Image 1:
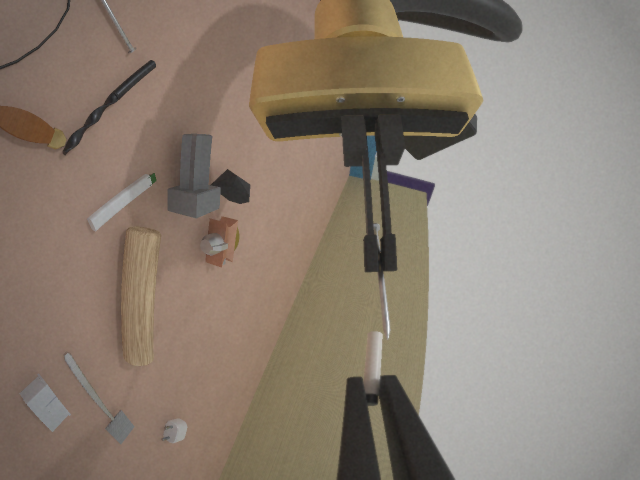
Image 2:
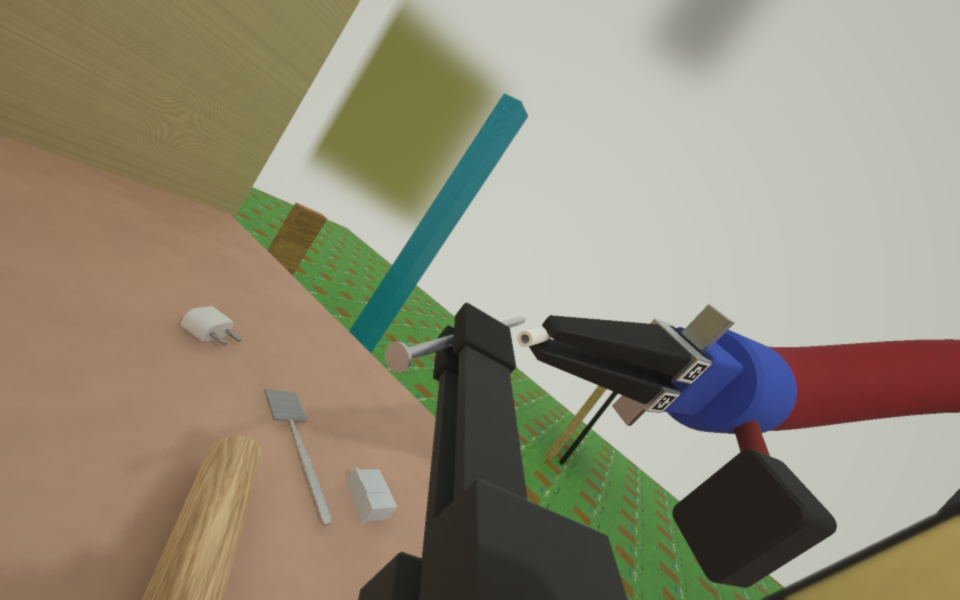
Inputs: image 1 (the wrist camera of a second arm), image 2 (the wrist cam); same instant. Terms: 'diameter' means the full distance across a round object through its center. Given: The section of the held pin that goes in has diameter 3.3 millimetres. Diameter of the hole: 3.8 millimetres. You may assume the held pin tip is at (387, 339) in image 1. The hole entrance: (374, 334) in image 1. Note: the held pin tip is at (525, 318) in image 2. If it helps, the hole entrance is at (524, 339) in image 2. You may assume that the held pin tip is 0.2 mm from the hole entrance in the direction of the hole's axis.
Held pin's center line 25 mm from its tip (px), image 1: (383, 294)
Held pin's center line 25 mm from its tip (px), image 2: (497, 327)
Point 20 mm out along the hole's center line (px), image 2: (506, 343)
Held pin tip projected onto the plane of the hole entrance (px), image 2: (525, 318)
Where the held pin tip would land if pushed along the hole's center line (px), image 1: (387, 340)

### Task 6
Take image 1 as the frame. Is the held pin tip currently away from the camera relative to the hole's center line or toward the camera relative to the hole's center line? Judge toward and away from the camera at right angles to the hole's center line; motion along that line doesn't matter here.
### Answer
Away

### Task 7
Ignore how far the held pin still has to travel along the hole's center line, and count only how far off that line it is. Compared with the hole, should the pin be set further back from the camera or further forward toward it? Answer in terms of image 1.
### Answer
Further forward

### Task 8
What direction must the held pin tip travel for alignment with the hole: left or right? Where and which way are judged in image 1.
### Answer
Left

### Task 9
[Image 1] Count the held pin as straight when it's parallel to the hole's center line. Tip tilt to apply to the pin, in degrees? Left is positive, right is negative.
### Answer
+6°

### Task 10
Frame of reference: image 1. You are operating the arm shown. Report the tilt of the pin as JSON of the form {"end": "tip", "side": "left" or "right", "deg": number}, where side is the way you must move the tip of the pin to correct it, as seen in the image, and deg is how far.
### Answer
{"end": "tip", "side": "left", "deg": 6}

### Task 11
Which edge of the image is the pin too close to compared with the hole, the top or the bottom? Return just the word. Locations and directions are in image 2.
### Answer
top

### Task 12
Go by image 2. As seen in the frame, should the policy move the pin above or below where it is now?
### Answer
Below
